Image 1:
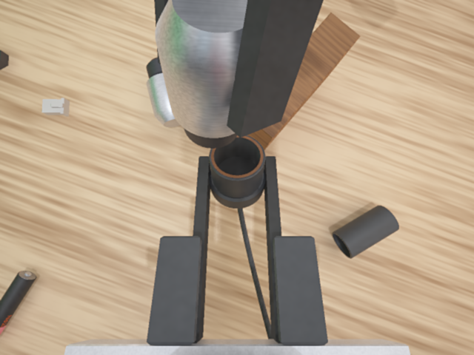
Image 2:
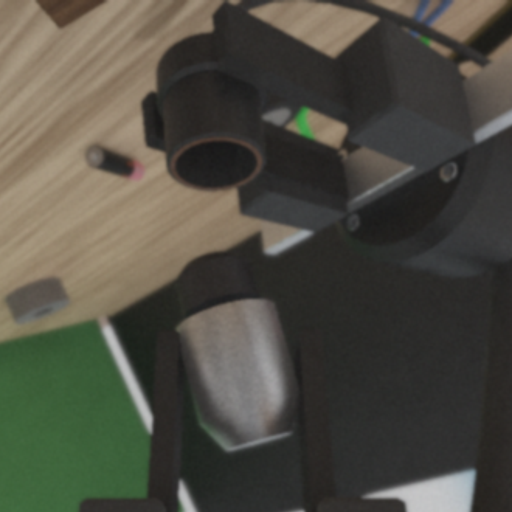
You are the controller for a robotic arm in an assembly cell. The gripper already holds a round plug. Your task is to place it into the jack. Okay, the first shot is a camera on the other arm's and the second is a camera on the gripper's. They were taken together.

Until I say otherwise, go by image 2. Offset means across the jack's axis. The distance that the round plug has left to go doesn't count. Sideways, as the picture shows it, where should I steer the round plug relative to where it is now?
Further right
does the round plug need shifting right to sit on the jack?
yes
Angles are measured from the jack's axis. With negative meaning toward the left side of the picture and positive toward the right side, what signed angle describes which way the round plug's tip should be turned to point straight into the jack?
+12°
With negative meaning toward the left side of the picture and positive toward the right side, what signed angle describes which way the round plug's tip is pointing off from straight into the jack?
-12°
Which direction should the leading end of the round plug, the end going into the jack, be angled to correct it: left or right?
right
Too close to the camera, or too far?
Too far.
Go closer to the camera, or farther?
Closer.
